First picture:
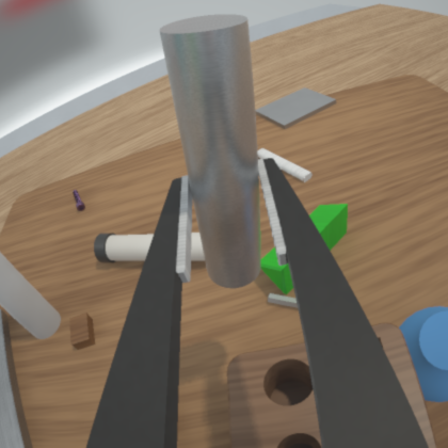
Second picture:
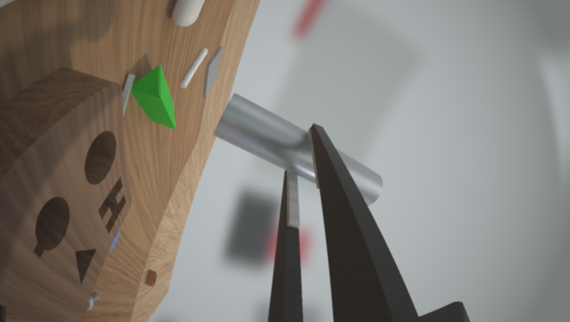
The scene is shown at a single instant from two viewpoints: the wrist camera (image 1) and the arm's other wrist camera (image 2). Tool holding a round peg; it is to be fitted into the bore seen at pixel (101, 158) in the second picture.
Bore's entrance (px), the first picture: (289,381)
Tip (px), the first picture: (233,266)
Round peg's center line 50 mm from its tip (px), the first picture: (222,167)
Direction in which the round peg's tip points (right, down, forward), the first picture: [0.14, 0.77, 0.62]
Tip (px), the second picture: (223,113)
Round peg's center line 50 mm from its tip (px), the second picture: (311,158)
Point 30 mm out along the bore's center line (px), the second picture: (162,183)
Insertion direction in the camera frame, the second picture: [-0.91, -0.33, -0.25]
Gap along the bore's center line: 42.1 mm
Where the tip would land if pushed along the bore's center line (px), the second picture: (147,87)
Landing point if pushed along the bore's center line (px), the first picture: (249,315)

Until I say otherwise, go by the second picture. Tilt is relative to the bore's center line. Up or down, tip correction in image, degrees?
Down 5.9°

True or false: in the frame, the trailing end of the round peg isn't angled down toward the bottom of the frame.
False

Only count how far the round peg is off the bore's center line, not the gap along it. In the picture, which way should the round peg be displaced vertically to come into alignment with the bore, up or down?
Down

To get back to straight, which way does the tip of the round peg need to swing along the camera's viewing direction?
Away from the camera

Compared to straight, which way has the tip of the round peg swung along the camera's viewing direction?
Toward the camera

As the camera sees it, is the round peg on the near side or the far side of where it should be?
the far side

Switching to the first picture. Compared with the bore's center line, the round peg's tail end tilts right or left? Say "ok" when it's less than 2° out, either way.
Right

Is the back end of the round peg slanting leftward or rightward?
It slants rightward.

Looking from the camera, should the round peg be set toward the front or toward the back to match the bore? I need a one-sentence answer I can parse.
It should be set toward the front.
